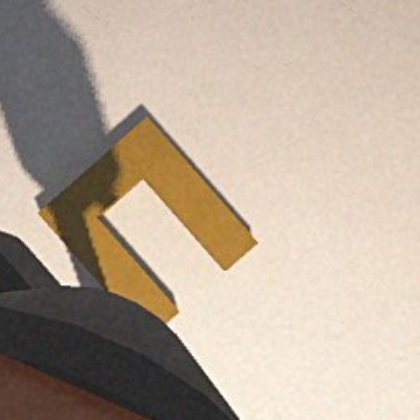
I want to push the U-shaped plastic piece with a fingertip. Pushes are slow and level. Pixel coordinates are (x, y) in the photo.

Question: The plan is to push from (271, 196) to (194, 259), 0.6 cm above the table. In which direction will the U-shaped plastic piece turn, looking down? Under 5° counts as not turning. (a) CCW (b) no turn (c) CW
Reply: c
